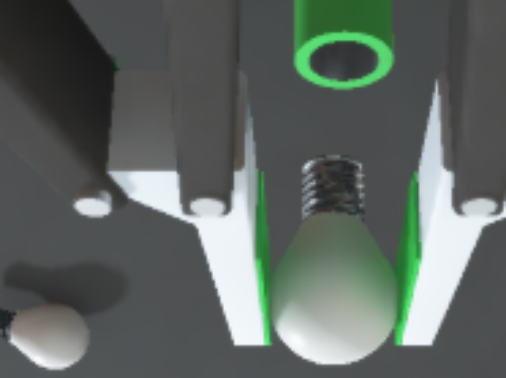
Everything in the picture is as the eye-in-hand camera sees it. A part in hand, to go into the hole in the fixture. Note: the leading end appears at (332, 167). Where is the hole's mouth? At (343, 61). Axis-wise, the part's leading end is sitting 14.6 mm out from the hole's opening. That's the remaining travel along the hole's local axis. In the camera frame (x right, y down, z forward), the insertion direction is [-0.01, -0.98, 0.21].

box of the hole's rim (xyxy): [308, 40, 379, 81]
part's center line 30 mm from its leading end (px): (333, 315)
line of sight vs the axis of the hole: 58 degrees
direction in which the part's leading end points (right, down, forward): [-0.01, -0.98, 0.21]
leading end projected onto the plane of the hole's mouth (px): (332, 99)
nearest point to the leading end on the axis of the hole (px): (344, 134)
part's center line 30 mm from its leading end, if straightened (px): (333, 315)

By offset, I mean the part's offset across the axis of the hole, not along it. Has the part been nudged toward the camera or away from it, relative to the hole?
Away from it

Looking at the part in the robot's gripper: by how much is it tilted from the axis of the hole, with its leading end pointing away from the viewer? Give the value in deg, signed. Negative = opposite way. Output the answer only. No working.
0
